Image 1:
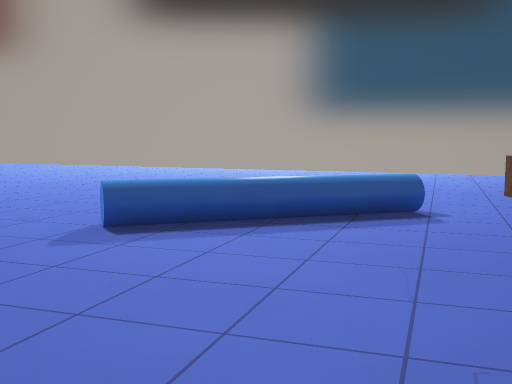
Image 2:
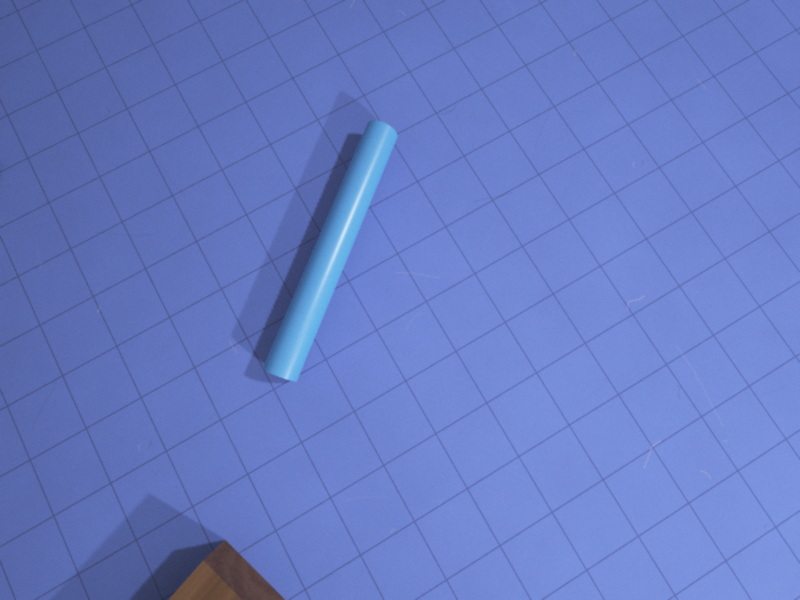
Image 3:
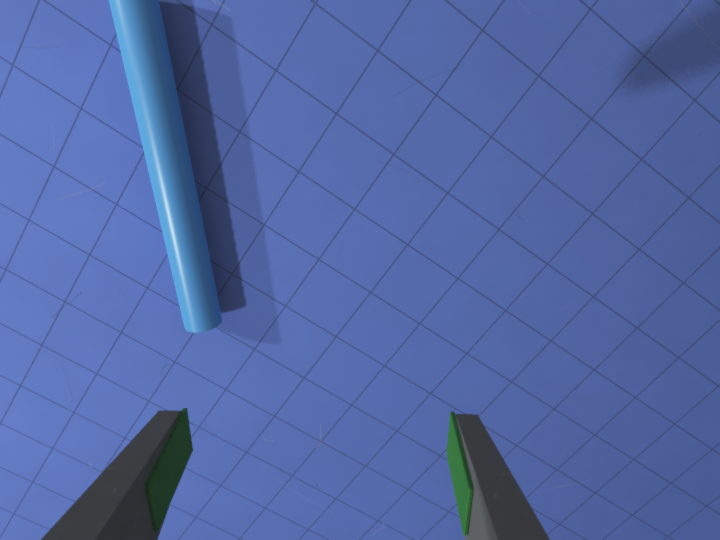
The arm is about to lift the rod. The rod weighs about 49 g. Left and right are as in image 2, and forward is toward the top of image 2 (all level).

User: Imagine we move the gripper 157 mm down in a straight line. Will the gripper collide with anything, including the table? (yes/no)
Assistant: no
